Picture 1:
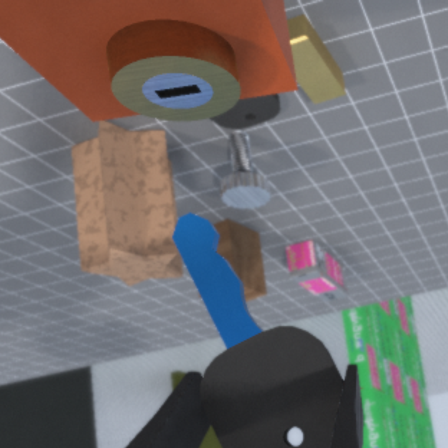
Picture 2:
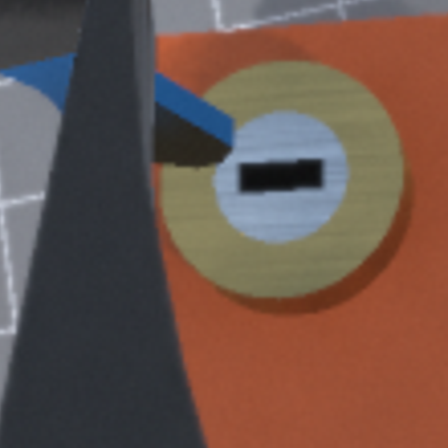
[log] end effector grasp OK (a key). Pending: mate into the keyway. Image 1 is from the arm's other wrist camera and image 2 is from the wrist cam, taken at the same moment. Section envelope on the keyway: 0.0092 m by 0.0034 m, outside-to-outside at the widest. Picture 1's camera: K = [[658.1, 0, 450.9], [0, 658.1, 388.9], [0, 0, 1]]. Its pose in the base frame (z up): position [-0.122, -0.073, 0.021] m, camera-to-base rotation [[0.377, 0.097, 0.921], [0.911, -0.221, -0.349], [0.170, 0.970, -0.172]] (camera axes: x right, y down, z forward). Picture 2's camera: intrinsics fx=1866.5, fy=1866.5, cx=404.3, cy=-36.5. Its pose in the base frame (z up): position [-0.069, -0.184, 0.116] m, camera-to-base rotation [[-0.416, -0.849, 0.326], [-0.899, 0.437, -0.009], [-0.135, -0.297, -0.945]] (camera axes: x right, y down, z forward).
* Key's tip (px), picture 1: (186, 217)
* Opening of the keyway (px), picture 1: (178, 91)
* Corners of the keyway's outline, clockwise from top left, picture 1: (154, 90), (196, 84), (201, 92), (160, 98)
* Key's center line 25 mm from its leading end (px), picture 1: (240, 325)
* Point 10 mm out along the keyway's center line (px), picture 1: (184, 135)
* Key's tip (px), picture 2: (209, 151)
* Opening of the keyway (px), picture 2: (280, 176)
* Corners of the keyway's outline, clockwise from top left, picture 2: (238, 163), (323, 158), (323, 188), (238, 194)
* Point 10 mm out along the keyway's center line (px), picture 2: (261, 146)
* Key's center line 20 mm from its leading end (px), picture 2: (84, 79)
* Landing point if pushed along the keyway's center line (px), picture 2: (278, 243)
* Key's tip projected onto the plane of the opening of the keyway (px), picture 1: (165, 73)
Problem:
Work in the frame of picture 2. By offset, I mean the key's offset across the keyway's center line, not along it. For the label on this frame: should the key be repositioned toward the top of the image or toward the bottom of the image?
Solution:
Top
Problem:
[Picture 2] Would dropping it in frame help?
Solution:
No
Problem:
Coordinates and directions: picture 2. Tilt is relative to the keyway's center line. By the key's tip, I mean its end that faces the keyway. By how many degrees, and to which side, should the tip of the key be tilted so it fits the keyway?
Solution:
17° to the left
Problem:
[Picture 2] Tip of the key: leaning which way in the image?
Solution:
Right
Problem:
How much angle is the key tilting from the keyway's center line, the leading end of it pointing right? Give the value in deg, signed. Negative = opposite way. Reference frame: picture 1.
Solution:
-16
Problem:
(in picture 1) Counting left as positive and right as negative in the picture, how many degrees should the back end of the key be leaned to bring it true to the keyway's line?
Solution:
16°
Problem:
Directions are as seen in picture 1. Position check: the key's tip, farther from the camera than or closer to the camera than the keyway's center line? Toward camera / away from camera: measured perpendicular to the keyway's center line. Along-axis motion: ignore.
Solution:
Closer
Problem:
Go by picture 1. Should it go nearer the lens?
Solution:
No
